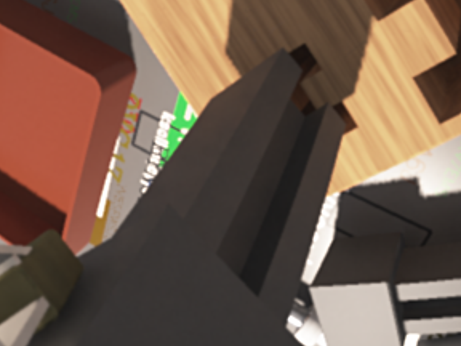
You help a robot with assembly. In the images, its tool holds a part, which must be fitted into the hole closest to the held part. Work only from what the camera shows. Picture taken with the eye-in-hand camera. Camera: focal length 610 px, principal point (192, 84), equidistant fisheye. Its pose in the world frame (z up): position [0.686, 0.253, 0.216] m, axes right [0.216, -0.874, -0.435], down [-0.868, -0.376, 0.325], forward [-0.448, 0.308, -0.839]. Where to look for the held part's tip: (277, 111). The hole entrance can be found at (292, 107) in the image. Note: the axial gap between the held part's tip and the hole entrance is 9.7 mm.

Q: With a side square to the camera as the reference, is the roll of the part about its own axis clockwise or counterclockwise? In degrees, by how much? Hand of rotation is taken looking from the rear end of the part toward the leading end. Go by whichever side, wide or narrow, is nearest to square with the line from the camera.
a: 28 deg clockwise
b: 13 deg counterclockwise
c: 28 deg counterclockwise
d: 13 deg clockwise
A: a
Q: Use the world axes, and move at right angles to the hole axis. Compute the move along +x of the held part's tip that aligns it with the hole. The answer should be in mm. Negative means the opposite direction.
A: -1.5
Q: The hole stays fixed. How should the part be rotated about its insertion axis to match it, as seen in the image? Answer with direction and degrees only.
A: clockwise 3 degrees
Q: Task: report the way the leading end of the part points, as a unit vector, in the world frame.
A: [0.07, 0.12, -0.99]
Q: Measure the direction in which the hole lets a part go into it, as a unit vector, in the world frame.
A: [0.00, 0.00, -1.00]
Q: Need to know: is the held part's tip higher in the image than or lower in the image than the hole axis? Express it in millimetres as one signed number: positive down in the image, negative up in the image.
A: -2.1
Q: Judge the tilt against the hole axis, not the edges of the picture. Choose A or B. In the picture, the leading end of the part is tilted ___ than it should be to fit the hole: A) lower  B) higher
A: B
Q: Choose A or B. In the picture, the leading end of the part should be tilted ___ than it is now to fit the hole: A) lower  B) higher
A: A
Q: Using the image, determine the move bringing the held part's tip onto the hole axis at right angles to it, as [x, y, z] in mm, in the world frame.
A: [-1.5, -2.6, 0.0]
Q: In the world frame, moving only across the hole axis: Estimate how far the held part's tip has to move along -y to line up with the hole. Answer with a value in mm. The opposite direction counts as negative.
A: 2.6
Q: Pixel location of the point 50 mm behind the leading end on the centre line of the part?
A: (229, 208)
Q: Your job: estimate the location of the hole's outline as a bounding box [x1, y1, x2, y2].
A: [231, 47, 355, 162]
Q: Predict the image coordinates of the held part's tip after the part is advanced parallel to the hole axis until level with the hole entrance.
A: (286, 100)
